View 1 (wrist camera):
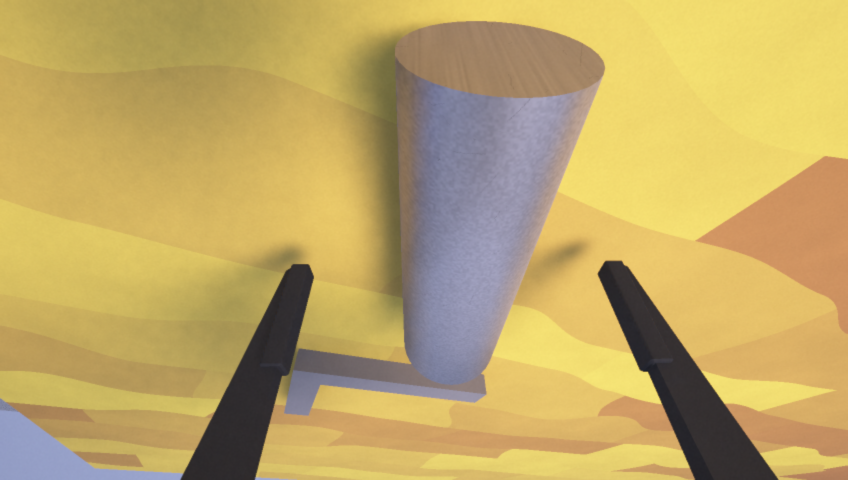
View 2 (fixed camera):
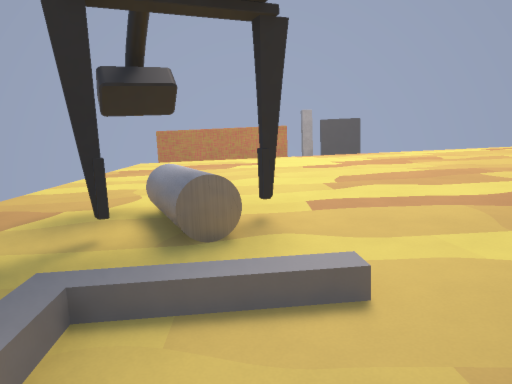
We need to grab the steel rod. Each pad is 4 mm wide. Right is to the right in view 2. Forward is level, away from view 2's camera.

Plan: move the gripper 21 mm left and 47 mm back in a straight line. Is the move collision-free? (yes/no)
no
